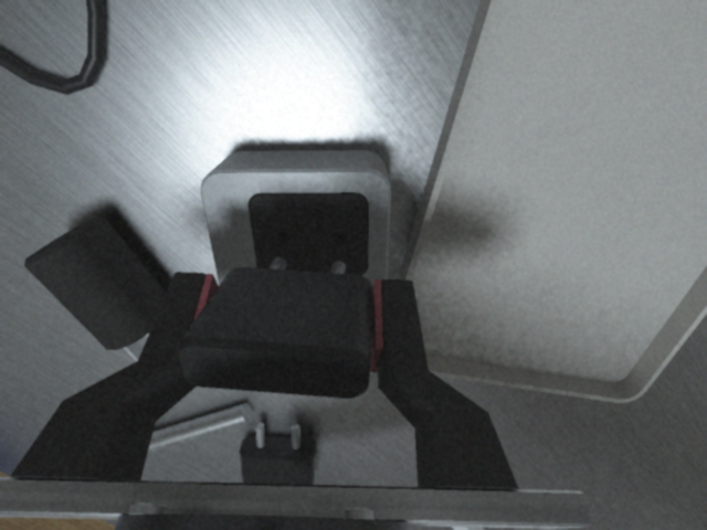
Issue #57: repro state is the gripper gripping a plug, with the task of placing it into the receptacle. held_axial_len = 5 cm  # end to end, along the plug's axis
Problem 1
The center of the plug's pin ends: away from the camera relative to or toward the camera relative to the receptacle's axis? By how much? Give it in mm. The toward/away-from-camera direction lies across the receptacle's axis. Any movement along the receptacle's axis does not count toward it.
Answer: 4 mm away
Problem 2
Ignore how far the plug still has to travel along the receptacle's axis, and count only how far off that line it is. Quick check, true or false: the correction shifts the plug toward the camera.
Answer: True
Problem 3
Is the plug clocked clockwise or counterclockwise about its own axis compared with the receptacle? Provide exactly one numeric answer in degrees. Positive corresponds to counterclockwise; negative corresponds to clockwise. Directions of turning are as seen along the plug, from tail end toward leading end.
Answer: -3
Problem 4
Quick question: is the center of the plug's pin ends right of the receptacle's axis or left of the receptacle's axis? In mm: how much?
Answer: 1 mm right
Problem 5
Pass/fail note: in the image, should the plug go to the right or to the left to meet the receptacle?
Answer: To the left
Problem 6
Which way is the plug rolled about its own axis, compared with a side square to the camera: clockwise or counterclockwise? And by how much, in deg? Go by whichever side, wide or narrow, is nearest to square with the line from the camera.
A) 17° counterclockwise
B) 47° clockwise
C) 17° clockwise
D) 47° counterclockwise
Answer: A
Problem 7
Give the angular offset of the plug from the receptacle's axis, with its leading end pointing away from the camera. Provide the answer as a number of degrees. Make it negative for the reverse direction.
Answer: 1
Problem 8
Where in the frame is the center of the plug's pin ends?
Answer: (309, 264)
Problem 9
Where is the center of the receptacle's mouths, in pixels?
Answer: (310, 237)
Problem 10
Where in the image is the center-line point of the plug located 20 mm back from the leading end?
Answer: (297, 297)
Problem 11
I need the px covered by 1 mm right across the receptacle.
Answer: 2.9
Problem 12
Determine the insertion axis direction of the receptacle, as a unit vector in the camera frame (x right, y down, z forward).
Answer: [0.00, -0.49, 0.87]
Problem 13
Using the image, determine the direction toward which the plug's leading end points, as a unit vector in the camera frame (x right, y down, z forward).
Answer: [0.06, -0.46, 0.89]
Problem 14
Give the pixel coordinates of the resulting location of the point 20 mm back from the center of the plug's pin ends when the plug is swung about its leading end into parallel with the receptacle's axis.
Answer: (302, 299)
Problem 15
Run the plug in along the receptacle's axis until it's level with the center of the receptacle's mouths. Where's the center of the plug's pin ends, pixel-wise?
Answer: (312, 248)
